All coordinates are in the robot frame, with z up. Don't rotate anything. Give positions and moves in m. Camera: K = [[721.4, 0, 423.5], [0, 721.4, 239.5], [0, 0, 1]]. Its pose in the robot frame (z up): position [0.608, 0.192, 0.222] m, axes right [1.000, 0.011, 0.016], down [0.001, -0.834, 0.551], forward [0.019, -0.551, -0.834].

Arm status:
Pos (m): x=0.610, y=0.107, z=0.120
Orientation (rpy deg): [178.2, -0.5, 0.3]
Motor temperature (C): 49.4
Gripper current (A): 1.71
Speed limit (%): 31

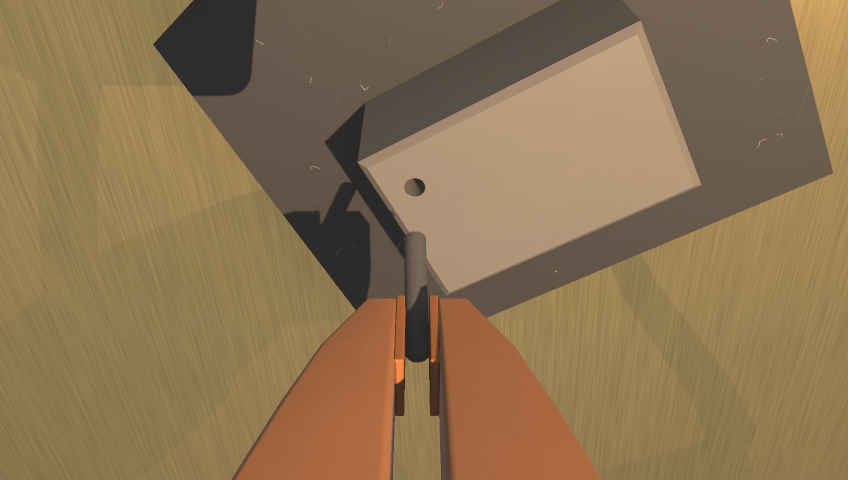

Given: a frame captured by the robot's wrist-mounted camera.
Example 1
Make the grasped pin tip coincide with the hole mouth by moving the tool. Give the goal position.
x=0.610, y=0.108, z=0.101
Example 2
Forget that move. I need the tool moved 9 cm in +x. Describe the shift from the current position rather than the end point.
x=0.090, y=0.000, z=0.000
